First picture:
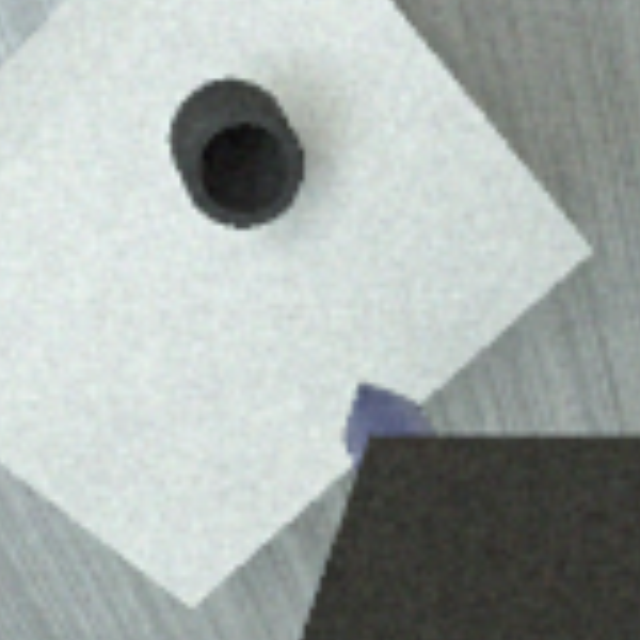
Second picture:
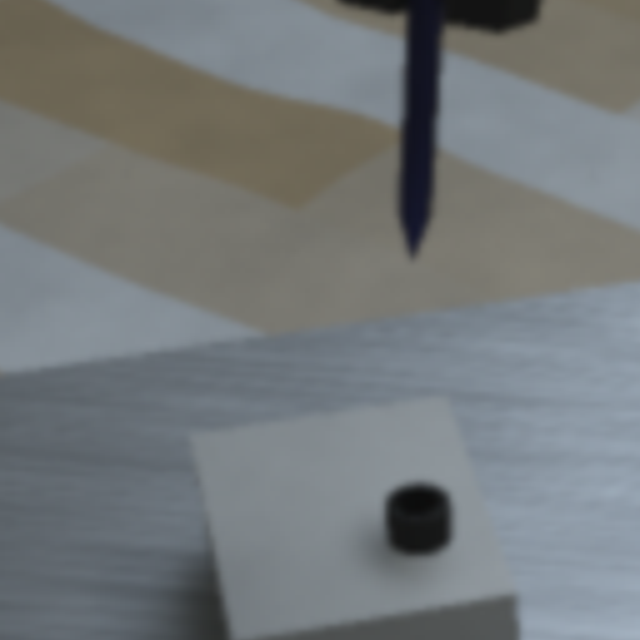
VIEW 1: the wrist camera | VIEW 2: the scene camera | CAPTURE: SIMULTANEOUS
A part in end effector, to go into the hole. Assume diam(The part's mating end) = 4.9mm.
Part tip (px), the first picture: [362, 387]
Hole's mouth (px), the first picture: [244, 169]
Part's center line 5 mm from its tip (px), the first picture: [378, 418]
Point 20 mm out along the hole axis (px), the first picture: [291, 268]
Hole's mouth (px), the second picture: [417, 501]
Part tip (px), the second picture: [412, 258]
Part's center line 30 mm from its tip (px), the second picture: [422, 64]
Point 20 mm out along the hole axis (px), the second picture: [408, 393]
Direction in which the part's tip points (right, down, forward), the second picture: [-0.13, 0.74, 0.66]
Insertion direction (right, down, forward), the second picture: [-0.01, 0.75, 0.66]
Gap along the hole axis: 43.9 mm
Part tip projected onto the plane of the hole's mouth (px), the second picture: [432, 504]
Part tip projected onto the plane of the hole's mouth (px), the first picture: [240, 138]
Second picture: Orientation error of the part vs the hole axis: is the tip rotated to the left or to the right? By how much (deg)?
Left, 6 deg
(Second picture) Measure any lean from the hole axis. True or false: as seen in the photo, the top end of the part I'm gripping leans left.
False
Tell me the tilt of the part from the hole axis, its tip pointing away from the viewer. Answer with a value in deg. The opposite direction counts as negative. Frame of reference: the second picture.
1
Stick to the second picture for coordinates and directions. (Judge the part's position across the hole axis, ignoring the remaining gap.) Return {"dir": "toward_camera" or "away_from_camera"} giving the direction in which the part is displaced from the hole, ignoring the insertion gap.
{"dir": "toward_camera"}
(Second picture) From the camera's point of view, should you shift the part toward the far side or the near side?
The far side
